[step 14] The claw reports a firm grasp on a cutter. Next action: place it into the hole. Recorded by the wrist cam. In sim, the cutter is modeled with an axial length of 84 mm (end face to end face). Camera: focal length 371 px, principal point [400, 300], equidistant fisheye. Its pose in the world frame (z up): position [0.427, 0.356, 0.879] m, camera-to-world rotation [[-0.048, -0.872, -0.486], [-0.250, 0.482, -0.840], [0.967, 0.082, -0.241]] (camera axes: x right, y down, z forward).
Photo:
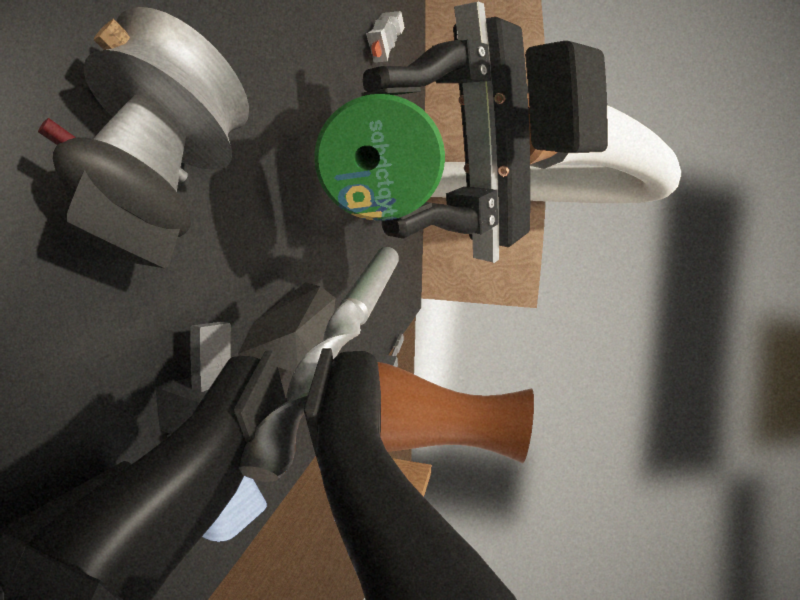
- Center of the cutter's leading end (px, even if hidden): [387, 256]
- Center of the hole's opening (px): [367, 158]
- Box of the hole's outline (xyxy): [353, 145, 380, 170]
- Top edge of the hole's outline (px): [366, 145]
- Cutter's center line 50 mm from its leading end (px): [334, 343]
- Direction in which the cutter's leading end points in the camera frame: [0.19, -0.45, 0.87]
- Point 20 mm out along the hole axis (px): [361, 167]
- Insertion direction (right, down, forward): [-0.01, -0.49, 0.87]

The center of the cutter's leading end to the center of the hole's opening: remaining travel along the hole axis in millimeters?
Can't tell exactly when looking along the axis: about 0 to 10 mm. A look from the side would help.
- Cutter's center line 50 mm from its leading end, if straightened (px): [383, 352]
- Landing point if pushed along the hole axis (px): [388, 252]

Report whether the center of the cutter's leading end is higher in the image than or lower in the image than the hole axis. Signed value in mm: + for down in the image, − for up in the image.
+31.1

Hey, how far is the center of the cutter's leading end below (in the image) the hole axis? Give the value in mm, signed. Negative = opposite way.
+31.1

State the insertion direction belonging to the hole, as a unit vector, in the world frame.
[0.00, -0.97, -0.26]

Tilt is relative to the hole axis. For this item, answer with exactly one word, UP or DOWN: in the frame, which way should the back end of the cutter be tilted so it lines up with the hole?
DOWN

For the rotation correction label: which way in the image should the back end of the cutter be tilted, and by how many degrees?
Right, 11°

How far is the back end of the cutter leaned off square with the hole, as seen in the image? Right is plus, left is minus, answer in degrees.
-11°

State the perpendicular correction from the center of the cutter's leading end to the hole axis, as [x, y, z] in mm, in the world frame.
[31.4, 1.2, -4.4]

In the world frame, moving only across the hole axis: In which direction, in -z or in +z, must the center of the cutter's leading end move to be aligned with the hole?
-z

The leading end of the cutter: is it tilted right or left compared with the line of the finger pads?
Right

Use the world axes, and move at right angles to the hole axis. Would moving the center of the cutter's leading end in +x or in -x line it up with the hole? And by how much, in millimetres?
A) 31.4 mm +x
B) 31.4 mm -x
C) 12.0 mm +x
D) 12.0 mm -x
A

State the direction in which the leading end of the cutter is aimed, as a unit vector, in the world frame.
[-0.04, -1.00, -0.06]
